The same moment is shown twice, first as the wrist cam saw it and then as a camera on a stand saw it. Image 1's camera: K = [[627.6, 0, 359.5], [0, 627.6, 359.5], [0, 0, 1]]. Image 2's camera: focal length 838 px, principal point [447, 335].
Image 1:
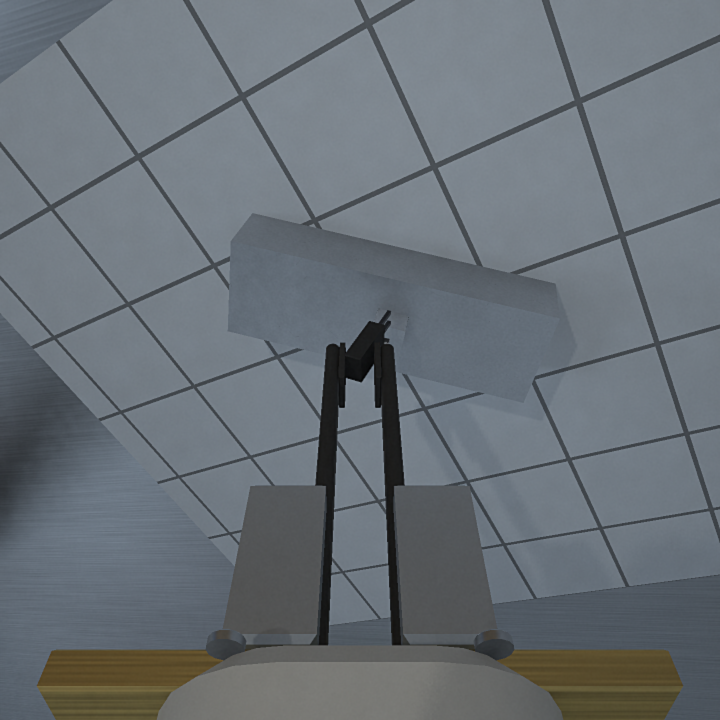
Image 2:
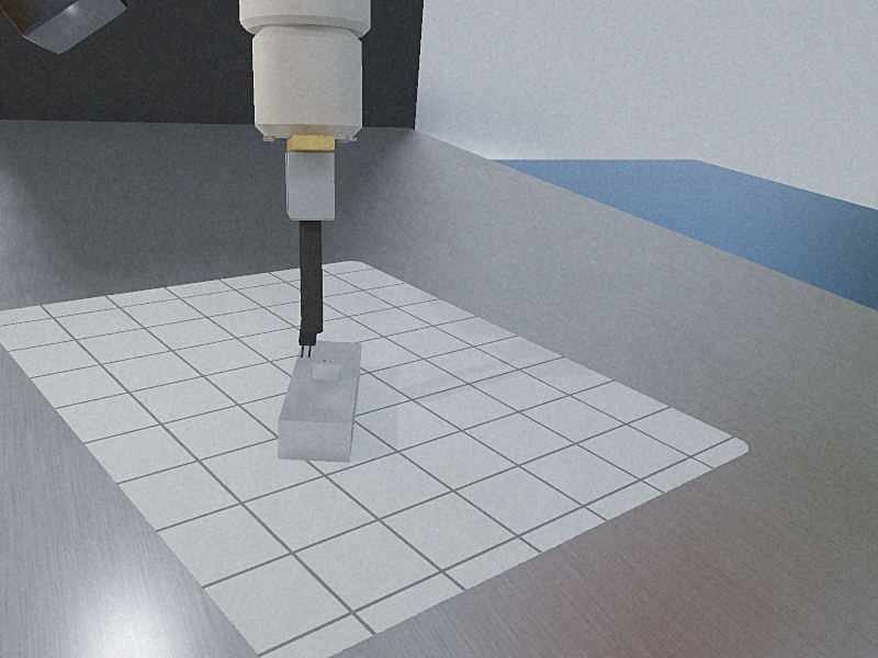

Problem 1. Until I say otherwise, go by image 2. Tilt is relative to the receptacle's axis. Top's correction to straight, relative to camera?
14° away from the camera.
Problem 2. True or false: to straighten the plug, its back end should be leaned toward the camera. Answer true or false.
false
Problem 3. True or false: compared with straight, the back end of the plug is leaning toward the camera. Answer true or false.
true
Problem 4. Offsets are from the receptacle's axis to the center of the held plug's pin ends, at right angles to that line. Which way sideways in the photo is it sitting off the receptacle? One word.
left
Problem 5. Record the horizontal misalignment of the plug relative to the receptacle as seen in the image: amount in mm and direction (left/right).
11.0 mm left
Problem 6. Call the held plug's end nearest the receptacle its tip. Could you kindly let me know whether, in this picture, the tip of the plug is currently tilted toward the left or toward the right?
The tip is tilted toward the left.
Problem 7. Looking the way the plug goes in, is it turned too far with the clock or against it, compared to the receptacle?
Against it
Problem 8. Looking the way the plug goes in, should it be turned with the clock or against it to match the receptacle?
With it
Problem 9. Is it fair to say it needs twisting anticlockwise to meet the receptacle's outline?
No
